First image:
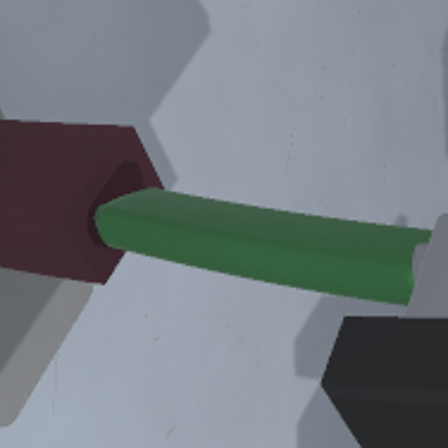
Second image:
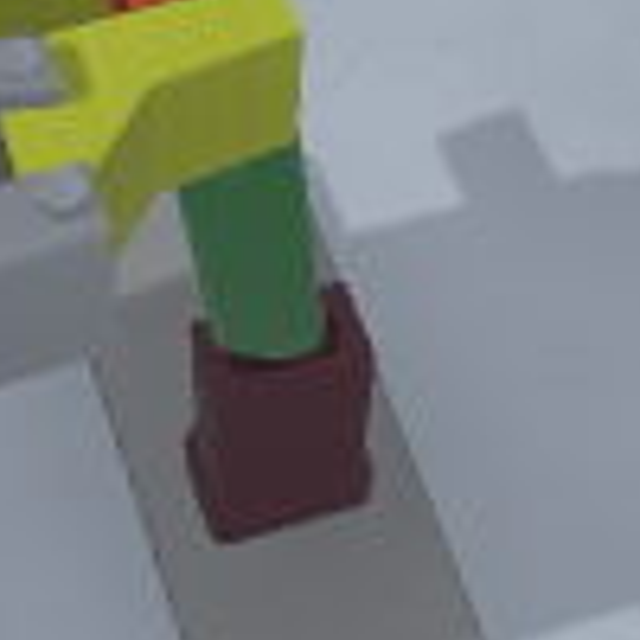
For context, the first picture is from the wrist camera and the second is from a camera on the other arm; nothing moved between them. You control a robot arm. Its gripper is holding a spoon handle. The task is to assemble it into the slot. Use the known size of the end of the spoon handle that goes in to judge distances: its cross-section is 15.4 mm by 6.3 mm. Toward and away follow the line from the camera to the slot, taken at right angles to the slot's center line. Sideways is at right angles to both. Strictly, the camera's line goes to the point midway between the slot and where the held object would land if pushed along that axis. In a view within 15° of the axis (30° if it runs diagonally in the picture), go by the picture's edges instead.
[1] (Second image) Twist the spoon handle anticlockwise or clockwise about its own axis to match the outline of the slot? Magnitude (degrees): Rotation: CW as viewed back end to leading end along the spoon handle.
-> anticlockwise, 23.1°

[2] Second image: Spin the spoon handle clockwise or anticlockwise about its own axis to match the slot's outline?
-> anticlockwise

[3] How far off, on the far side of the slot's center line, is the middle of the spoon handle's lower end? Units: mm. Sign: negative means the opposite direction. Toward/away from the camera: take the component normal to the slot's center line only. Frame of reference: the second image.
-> -1

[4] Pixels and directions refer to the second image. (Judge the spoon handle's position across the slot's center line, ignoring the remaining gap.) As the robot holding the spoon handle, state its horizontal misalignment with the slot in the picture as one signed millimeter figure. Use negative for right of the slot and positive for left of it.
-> +2 mm

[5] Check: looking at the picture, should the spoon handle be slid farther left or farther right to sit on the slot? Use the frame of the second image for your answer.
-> Farther right

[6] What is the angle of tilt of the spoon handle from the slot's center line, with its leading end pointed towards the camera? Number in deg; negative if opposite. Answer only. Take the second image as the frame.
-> -4.1

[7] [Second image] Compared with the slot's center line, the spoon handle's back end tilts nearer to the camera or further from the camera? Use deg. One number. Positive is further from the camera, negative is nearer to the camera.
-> -4.1

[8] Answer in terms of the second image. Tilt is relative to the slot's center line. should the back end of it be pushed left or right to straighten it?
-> right

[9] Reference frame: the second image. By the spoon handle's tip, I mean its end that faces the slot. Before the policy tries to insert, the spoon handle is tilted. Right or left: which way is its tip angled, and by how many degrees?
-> Right, 5.1 degrees
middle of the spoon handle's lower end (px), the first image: (114, 212)
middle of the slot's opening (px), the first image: (116, 203)
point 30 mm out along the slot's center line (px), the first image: (279, 213)
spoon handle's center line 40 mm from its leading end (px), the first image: (335, 255)
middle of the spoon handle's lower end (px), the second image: (270, 344)
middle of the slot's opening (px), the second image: (282, 342)
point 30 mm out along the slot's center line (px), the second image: (287, 222)
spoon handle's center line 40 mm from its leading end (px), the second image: (242, 198)
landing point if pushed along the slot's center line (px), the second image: (270, 346)
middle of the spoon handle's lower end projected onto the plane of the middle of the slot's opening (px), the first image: (111, 212)
